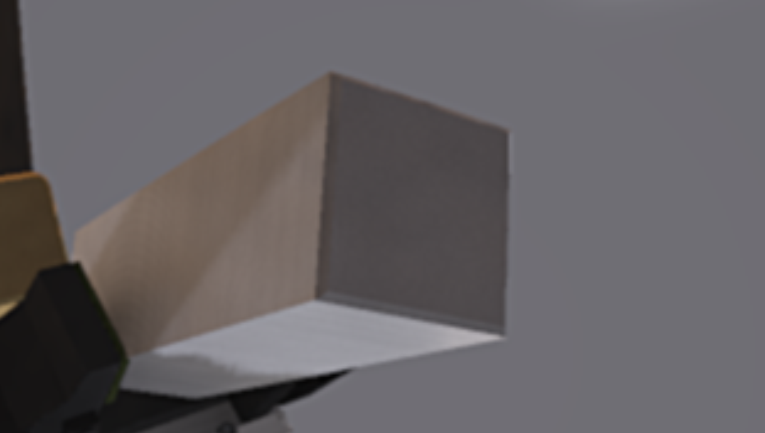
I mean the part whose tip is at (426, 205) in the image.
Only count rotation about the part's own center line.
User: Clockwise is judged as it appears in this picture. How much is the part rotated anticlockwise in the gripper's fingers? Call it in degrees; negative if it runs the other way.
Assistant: -24
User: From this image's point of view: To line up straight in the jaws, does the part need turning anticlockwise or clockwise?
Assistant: Anticlockwise
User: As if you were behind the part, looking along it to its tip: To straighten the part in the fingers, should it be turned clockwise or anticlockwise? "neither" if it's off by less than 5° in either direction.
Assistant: Clockwise
